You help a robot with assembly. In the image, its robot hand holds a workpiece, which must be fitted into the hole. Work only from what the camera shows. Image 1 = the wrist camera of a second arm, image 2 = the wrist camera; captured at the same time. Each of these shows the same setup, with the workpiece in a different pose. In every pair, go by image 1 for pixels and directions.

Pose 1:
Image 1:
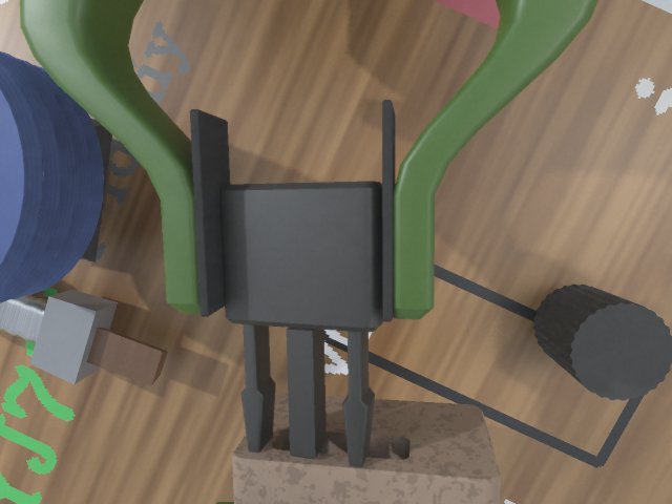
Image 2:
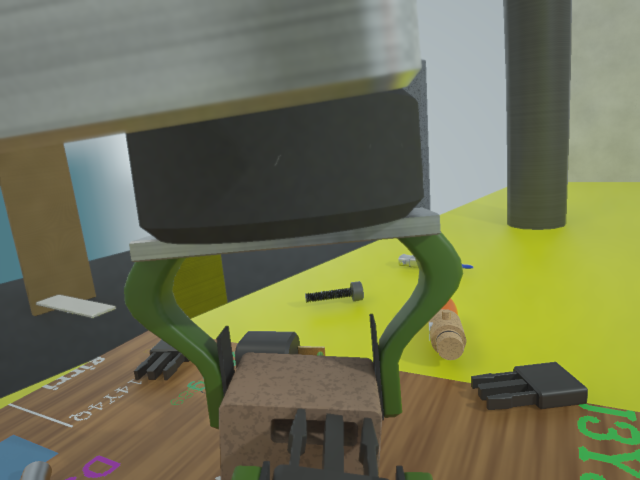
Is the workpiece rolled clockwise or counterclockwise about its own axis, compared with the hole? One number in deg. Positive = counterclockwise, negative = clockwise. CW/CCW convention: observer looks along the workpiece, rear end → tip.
-6
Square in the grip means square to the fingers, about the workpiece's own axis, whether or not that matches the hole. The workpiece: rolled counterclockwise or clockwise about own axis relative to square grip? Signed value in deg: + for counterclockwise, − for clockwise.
-7
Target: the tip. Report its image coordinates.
(308, 449)
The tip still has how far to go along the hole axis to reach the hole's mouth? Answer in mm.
0 mm

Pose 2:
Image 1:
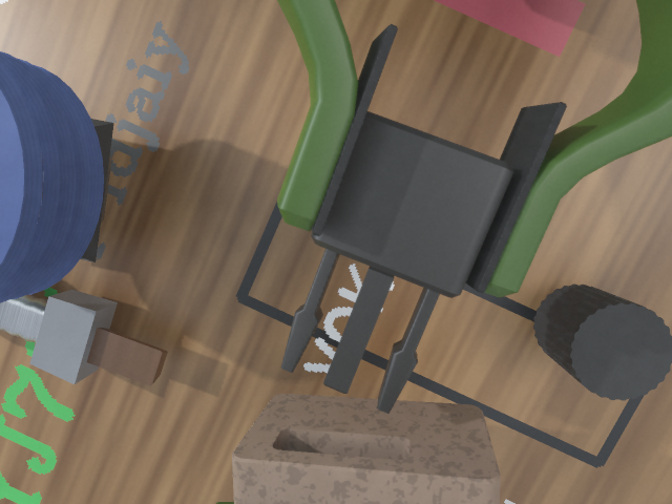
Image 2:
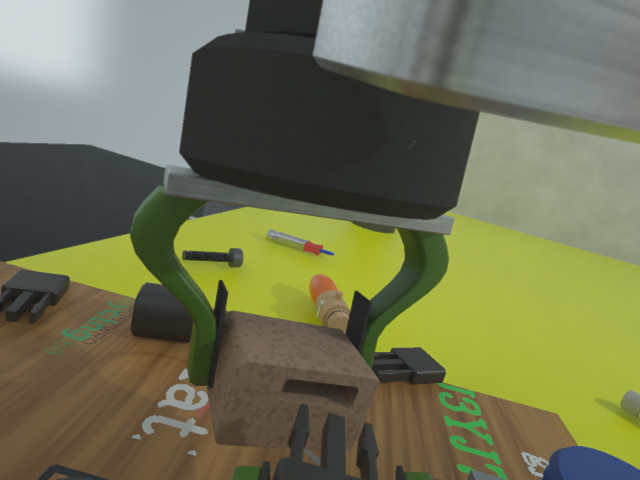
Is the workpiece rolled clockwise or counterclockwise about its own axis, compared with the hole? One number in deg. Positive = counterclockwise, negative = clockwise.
2
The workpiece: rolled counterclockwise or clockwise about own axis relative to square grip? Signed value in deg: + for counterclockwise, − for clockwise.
-17
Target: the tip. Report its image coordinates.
(336, 383)
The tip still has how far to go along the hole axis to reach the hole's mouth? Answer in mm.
10 mm

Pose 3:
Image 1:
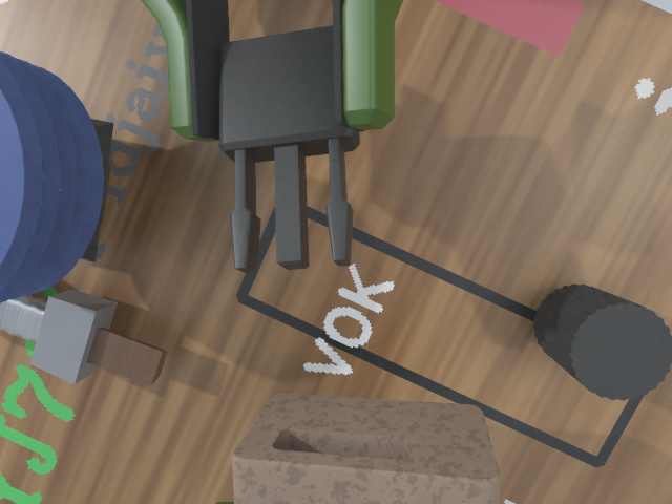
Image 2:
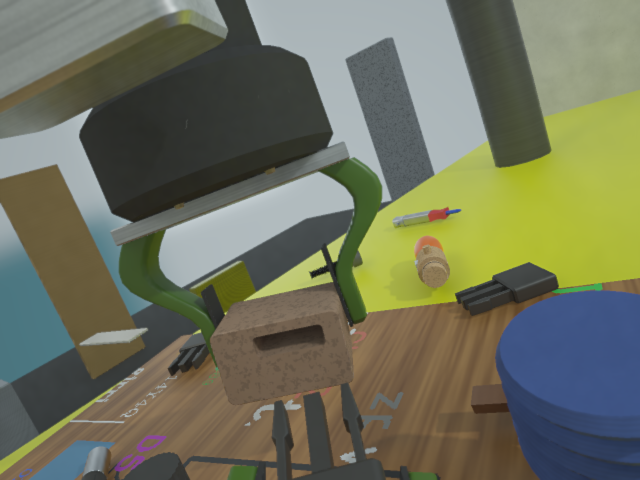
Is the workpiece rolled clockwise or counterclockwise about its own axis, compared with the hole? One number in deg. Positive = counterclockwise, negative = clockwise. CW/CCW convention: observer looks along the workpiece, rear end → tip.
1
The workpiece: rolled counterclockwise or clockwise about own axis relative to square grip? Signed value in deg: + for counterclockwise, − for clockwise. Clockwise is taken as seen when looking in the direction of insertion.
13
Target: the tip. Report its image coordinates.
(293, 266)
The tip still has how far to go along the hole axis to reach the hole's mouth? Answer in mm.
31 mm

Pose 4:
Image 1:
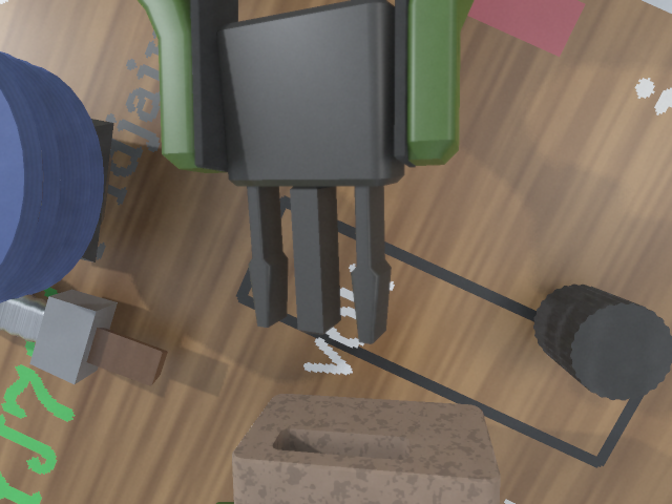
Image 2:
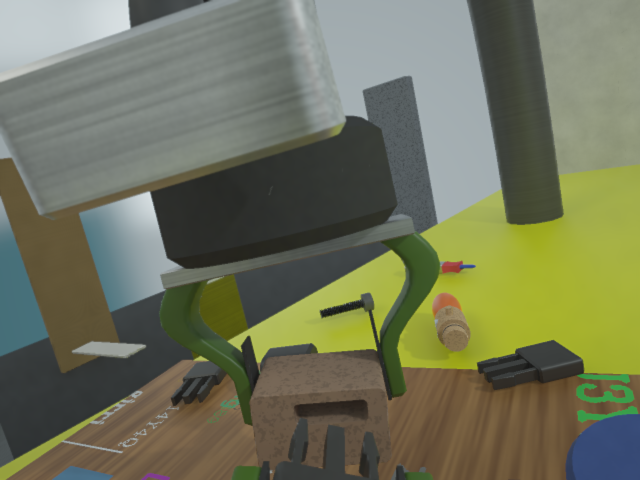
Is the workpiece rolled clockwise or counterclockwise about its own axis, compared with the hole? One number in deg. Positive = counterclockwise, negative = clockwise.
-16
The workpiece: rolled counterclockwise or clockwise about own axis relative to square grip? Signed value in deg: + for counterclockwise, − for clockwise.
-10
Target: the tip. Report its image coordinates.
(320, 327)
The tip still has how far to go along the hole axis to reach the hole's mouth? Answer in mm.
23 mm

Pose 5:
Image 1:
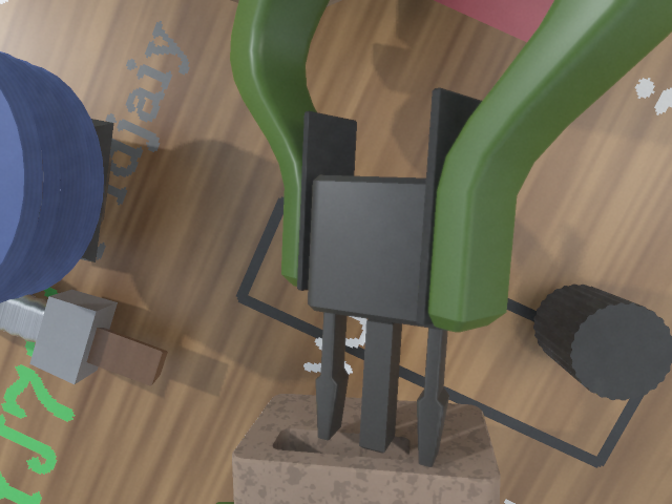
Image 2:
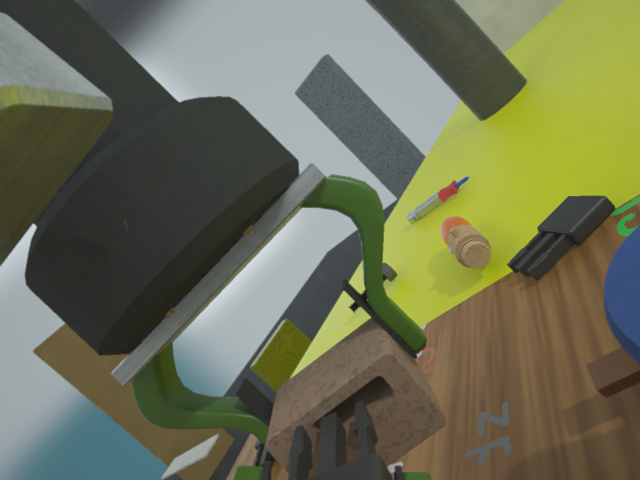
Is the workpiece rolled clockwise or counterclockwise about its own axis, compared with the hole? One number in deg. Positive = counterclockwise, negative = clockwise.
-13
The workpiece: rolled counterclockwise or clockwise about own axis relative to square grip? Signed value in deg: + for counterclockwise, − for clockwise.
26
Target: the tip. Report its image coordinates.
(377, 443)
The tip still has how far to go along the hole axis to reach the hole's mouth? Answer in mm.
1 mm

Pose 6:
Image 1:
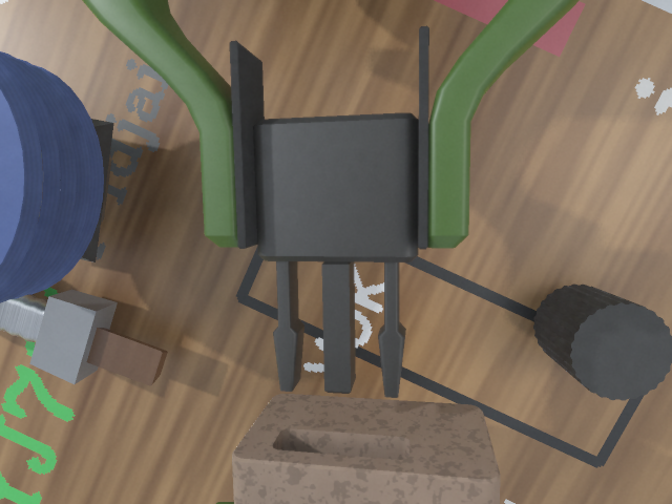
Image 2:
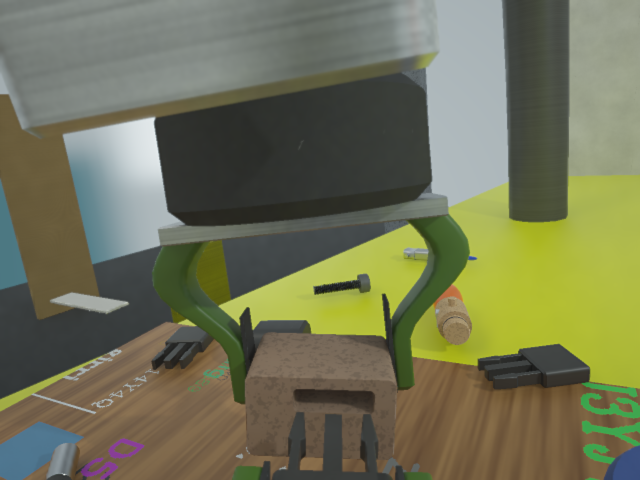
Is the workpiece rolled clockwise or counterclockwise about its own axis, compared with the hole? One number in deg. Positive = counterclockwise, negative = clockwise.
0
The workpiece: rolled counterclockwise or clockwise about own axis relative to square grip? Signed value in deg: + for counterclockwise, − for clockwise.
0
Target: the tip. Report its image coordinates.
(340, 387)
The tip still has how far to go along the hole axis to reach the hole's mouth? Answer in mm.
10 mm
